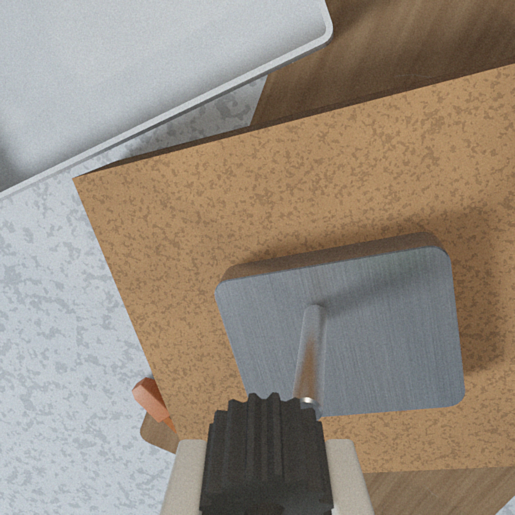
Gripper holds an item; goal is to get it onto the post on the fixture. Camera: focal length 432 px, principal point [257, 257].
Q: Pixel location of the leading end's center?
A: [265, 431]
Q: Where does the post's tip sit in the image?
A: [306, 412]
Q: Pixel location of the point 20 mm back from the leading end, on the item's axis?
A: [266, 501]
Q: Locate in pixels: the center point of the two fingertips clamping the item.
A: [265, 451]
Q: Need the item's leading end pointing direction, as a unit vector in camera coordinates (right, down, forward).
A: [0.01, -0.51, 0.86]
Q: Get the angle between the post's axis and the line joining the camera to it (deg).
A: 42.7 degrees
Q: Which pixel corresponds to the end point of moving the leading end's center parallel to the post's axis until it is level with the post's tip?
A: [272, 398]
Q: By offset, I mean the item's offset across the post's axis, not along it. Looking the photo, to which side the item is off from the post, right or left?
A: Left
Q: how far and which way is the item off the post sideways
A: 11.0 mm left
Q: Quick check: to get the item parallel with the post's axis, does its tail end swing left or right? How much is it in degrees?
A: left, 9.8 degrees
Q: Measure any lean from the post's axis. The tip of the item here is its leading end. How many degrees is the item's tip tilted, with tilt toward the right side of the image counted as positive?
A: -9.8°
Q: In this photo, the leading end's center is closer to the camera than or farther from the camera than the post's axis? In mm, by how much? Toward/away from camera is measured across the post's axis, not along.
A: closer, 2.9 mm
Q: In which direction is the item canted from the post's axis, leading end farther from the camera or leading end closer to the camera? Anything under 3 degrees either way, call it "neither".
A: closer
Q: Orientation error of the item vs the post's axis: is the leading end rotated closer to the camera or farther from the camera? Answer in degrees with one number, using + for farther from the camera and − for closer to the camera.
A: -6.8
